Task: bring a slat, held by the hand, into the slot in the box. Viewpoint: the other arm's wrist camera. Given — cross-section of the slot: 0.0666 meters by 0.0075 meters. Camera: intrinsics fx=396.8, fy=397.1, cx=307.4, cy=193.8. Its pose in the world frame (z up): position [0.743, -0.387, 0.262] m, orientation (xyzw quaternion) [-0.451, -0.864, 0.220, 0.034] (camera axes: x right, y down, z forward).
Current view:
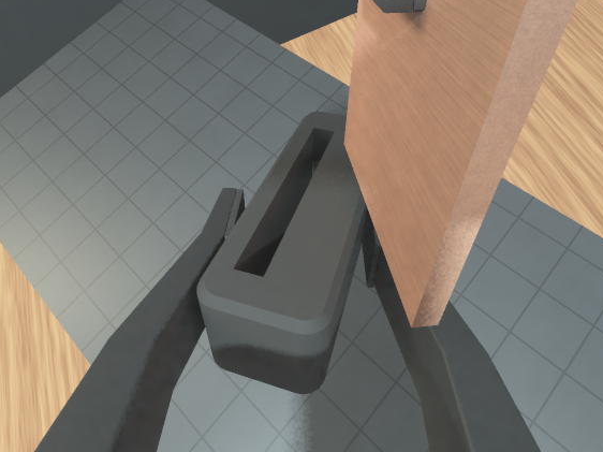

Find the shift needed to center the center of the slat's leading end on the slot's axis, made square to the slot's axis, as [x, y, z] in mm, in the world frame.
[2.0, -26.7, -3.0]

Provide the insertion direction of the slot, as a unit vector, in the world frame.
[0.44, 0.13, -0.89]

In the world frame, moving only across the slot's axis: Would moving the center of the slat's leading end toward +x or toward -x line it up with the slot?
+x

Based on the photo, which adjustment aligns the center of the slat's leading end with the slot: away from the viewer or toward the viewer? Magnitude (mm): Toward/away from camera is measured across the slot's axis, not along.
13 mm away

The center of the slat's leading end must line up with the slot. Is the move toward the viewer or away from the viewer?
Away

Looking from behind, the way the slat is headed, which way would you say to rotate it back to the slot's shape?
Clockwise.

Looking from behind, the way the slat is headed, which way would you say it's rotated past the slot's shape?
Counterclockwise.

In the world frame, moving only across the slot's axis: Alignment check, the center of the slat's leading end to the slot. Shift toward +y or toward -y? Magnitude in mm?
27 mm -y

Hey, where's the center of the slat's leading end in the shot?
(379, 213)

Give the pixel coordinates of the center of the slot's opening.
(294, 185)

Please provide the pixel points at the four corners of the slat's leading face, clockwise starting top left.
(343, 144), (360, 143), (437, 325), (411, 328)

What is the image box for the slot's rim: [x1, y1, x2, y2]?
[232, 127, 334, 277]

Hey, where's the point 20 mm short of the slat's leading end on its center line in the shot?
(392, 146)

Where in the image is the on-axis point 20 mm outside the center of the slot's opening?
(294, 125)

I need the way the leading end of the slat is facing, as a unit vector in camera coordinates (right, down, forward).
[-0.03, 0.76, 0.64]

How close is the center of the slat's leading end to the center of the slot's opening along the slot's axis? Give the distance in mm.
4 mm

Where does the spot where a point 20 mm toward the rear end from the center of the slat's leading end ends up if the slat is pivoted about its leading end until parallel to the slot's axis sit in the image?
(392, 146)

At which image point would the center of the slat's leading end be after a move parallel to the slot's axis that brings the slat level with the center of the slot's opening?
(377, 225)
